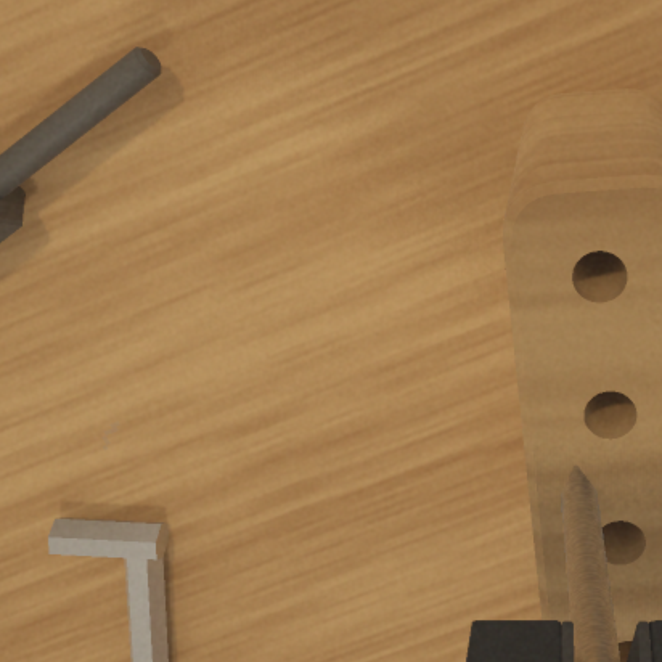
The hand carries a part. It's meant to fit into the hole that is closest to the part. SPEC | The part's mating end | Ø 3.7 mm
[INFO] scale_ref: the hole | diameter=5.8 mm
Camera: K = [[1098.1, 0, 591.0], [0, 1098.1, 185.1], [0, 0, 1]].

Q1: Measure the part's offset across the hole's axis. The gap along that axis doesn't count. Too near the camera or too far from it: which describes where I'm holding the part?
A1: Too far from it.
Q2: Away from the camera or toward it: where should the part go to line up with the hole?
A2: Toward it
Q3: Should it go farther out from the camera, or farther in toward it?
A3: Farther in toward the camera, 2.4 mm.
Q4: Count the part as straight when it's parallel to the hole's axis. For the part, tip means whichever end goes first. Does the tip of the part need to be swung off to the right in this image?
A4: Yes.
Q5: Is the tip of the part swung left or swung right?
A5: It's swung left.
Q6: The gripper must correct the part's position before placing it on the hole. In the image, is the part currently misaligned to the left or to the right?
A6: To the left
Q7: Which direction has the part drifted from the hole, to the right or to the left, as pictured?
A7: It has drifted to the left.
